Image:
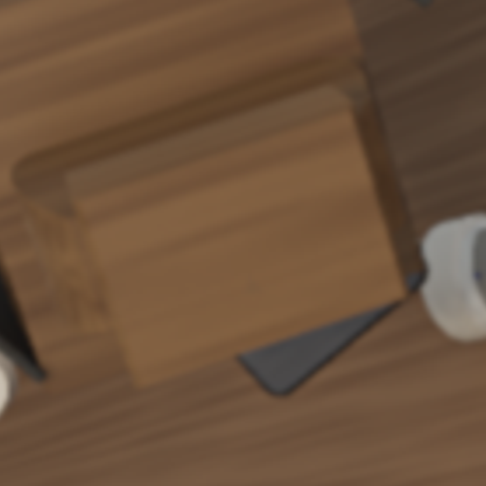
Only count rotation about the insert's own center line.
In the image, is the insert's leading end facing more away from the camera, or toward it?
Toward
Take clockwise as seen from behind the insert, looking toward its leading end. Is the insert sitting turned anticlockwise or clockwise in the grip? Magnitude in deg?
Anticlockwise, 27°
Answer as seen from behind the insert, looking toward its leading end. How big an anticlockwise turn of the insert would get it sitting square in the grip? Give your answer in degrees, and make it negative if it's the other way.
-27
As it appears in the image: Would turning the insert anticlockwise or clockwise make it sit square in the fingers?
Anticlockwise
